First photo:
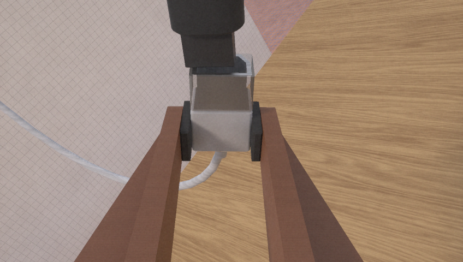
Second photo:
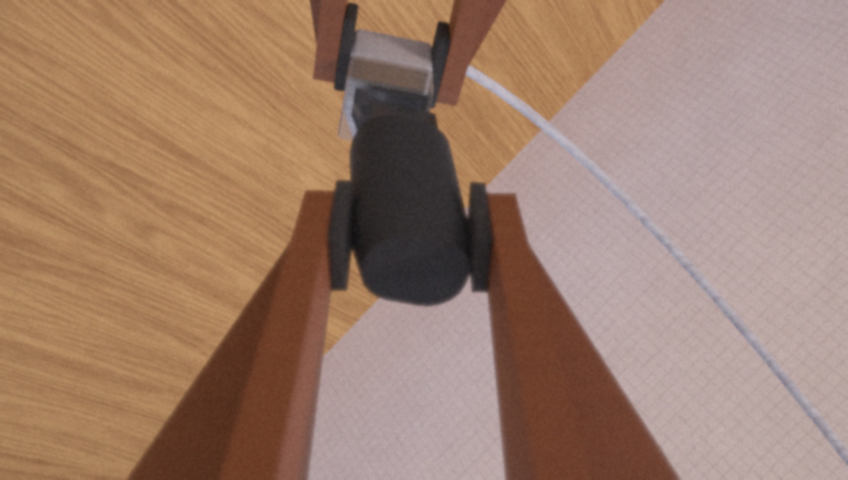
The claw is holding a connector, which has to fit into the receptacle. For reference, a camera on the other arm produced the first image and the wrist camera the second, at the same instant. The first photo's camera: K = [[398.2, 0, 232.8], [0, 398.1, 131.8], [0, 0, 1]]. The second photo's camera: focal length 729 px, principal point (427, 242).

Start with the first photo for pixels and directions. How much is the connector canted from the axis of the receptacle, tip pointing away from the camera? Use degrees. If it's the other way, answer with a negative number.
0
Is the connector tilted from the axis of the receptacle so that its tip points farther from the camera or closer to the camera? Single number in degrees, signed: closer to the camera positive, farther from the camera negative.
0
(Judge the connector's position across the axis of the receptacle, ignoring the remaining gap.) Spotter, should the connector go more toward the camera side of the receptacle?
Yes
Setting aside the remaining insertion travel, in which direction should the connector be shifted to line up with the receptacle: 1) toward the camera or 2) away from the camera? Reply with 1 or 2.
1
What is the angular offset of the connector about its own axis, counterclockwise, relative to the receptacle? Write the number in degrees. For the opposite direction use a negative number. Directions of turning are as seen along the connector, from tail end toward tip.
-6
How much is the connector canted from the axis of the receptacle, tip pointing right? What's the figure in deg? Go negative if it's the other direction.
5
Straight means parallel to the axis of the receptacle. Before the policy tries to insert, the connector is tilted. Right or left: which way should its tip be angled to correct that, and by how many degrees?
Left, 5 degrees
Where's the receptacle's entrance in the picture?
(221, 64)
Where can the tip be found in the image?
(212, 59)
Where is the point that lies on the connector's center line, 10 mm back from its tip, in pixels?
(208, 21)
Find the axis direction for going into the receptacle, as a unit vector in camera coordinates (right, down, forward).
[-0.02, 0.80, 0.60]
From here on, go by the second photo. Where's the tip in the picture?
(396, 126)
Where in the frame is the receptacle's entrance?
(384, 116)
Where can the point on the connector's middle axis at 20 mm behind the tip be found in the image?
(404, 186)
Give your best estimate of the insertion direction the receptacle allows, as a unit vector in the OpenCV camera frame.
[-0.01, -0.61, 0.80]
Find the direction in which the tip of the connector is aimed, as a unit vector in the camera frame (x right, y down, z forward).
[-0.10, -0.62, 0.78]
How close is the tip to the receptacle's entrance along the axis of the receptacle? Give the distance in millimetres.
1 mm
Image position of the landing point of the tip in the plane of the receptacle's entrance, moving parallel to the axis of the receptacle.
(396, 124)
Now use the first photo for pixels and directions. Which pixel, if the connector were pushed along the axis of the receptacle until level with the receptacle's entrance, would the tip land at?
(212, 61)
